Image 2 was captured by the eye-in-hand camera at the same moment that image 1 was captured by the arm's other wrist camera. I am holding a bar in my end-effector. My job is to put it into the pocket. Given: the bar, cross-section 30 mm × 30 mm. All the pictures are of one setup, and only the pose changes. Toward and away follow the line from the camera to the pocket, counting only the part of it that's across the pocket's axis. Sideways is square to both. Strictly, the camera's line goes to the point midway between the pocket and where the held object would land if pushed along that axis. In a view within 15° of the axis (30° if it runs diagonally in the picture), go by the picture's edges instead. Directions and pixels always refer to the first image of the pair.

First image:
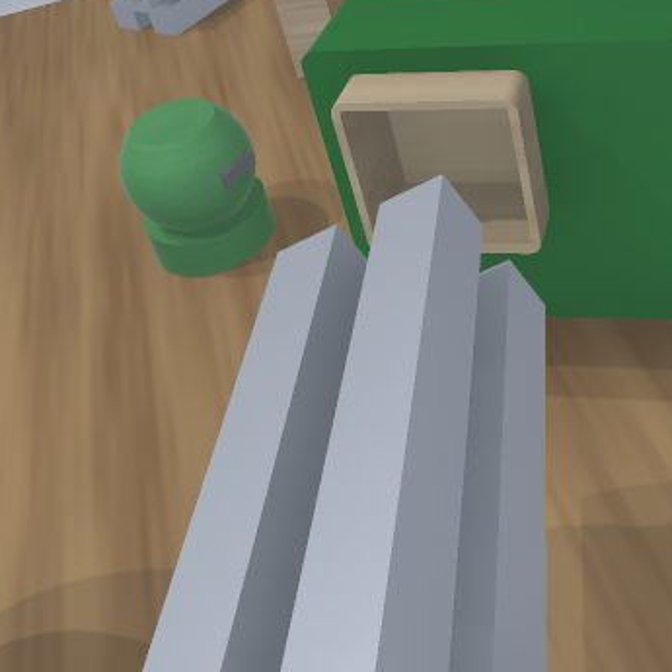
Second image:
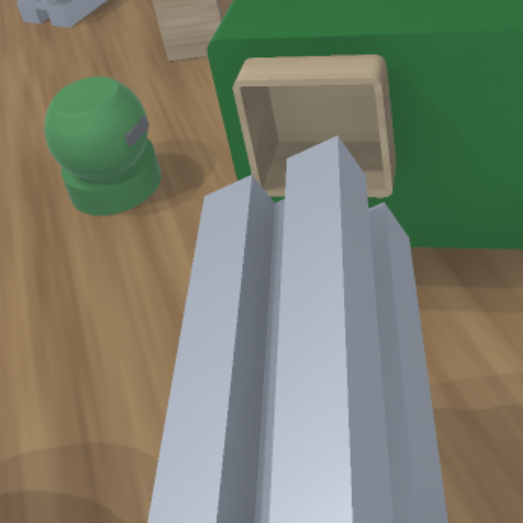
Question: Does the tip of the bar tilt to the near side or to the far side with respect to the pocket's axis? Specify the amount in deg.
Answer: 4° to the far side
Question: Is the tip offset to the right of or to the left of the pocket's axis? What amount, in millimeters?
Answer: 2.5 mm right
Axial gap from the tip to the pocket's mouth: 28.6 mm

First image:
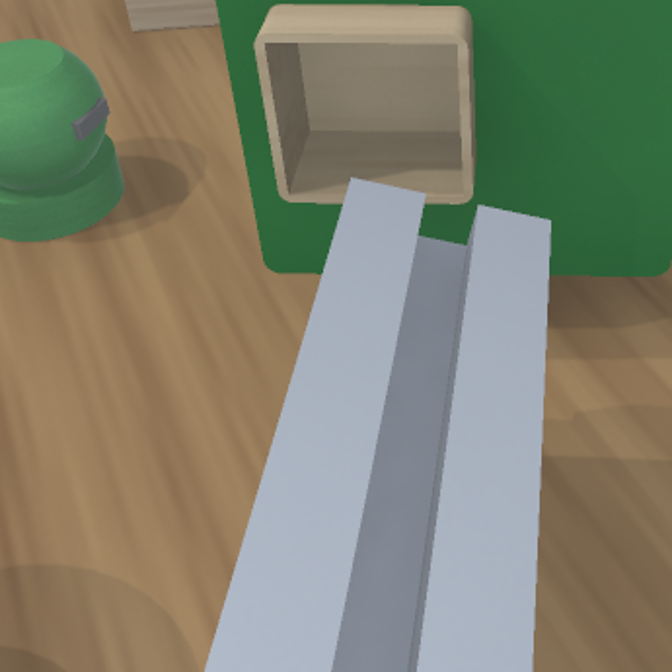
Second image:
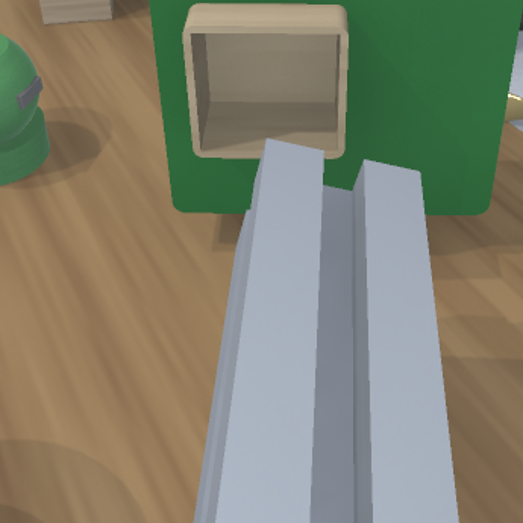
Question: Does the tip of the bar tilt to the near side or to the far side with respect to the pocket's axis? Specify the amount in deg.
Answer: 2° to the near side
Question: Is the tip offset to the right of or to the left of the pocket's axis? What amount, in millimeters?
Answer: 14.5 mm right
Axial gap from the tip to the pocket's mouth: 22.7 mm
